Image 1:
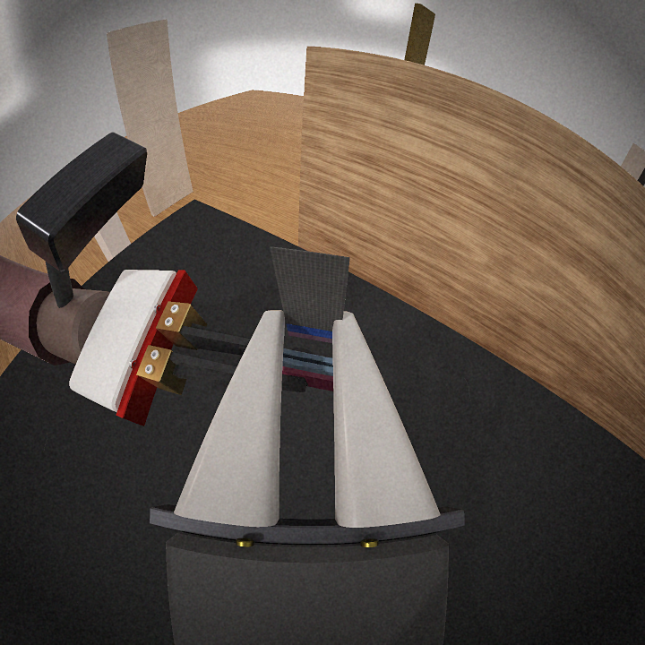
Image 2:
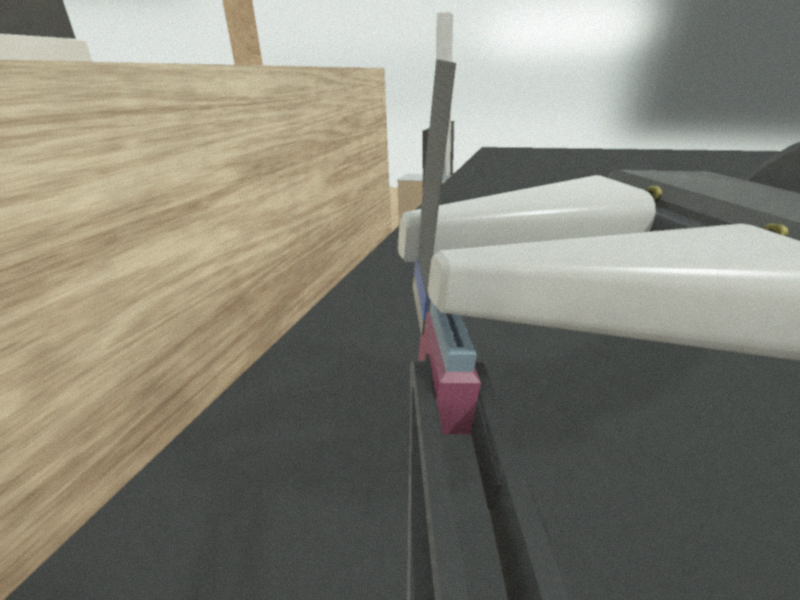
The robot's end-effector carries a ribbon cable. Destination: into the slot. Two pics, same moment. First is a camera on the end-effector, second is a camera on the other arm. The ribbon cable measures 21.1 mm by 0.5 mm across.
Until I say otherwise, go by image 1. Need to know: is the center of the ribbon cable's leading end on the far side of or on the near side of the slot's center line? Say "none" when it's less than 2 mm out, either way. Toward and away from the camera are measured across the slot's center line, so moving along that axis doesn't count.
far side
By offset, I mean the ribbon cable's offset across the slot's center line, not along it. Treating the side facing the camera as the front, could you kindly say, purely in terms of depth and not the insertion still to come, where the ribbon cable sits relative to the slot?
Behind it
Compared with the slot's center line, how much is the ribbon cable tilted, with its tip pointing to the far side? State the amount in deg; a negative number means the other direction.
0
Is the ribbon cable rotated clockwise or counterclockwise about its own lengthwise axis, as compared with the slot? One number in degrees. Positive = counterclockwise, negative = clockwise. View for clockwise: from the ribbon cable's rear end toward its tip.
0
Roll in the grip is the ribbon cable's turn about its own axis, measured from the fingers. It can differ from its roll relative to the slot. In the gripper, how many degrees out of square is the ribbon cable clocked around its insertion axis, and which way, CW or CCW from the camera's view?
11° CW
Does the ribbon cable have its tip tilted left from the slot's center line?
no
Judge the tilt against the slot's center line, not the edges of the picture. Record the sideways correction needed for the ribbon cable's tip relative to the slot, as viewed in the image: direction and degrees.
Left, 3°
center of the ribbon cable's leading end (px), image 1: (314, 339)
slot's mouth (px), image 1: (307, 360)
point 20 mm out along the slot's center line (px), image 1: (308, 338)
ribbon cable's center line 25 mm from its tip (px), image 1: (312, 306)
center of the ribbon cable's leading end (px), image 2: (417, 309)
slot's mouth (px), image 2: (451, 320)
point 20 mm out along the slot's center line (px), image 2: (463, 242)
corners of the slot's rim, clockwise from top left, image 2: (441, 299), (446, 299), (464, 346), (457, 346)
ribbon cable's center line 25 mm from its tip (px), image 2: (428, 207)
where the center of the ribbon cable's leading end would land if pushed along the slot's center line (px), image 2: (416, 318)
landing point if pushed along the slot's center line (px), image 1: (313, 341)
